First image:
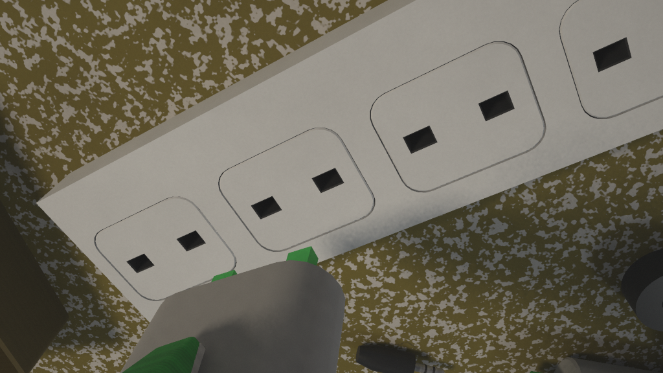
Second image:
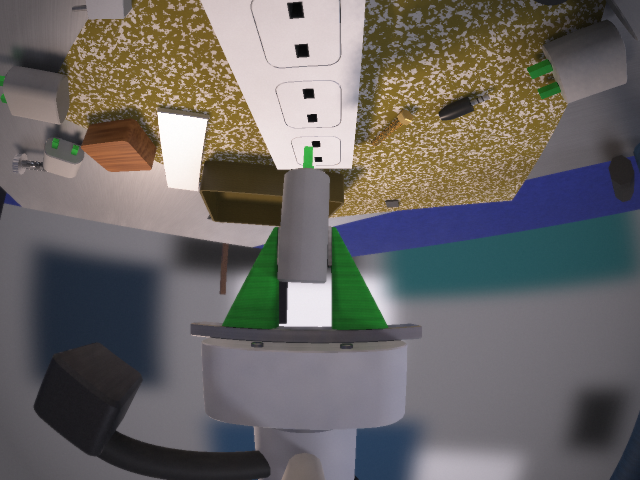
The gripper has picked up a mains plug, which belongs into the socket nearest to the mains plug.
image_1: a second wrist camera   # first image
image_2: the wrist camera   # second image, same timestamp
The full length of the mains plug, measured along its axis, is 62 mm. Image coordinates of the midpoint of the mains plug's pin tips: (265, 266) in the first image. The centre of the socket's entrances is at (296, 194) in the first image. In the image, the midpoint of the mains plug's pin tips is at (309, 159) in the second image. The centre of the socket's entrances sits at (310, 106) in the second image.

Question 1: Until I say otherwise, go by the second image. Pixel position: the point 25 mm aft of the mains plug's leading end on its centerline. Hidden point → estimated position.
(307, 205)
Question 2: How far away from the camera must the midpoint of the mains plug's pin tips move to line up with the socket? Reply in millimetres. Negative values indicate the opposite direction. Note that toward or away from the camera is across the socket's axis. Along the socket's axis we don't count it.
-4.3
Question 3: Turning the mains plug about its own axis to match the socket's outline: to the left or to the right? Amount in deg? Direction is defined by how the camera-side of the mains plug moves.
4° left
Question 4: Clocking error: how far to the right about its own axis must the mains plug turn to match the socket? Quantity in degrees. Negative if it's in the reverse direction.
-4
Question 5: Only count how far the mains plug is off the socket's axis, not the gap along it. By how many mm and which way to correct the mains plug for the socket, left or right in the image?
0.6 mm left
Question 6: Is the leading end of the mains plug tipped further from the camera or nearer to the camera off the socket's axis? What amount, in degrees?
3° nearer
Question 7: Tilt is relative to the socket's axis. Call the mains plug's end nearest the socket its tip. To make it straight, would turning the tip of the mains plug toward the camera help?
No
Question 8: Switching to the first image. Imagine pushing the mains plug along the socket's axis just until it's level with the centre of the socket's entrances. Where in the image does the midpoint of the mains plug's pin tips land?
(284, 200)
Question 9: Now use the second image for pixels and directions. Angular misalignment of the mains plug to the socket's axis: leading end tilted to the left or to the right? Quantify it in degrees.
1° right
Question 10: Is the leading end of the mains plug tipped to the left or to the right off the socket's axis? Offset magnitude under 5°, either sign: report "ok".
ok
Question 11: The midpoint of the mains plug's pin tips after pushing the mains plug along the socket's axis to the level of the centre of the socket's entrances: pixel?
(311, 111)
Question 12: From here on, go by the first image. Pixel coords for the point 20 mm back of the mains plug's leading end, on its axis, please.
(243, 325)
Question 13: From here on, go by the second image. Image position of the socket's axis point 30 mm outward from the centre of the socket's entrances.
(308, 151)
